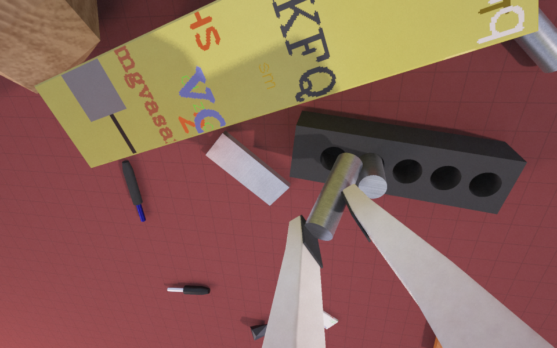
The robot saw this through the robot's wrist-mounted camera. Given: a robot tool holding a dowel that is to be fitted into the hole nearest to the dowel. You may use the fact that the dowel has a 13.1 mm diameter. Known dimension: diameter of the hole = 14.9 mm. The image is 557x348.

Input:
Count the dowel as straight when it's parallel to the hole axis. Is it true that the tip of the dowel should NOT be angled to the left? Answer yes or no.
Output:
no
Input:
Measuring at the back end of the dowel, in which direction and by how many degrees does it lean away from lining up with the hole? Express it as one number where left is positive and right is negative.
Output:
+17°
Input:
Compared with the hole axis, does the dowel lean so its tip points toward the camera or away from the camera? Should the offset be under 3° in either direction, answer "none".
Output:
toward
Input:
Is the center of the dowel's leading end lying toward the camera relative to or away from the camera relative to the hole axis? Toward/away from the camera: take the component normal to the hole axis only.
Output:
toward
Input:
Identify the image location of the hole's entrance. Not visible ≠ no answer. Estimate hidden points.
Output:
[333, 159]
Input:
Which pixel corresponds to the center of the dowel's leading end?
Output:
[349, 162]
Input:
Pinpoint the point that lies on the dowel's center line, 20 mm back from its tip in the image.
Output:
[335, 192]
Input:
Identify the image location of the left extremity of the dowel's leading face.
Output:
[337, 158]
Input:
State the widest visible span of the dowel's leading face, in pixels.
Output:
27 px
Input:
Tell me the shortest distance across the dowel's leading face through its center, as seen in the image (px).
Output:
17 px
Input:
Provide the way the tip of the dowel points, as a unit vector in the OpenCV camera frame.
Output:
[0.44, -0.73, 0.52]
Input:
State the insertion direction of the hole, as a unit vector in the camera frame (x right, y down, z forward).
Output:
[0.19, -0.49, 0.85]
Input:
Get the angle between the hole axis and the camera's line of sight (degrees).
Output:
27°
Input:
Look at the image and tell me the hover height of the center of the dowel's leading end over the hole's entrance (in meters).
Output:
0.012 m
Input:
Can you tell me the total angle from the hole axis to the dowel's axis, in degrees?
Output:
28°
